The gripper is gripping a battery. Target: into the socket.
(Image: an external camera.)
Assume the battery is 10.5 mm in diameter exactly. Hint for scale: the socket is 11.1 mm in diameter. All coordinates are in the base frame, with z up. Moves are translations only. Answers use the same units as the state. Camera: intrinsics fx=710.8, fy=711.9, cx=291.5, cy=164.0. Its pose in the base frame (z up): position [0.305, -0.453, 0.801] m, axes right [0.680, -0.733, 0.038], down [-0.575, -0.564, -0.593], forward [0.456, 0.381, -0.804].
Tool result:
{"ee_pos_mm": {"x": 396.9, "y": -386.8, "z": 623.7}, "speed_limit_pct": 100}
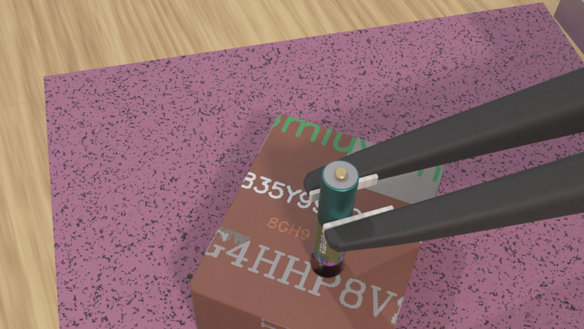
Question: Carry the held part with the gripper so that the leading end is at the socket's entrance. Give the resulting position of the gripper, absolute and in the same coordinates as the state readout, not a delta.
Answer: {"x": 396.9, "y": -386.7, "z": 616.8}
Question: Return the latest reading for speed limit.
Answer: 100%
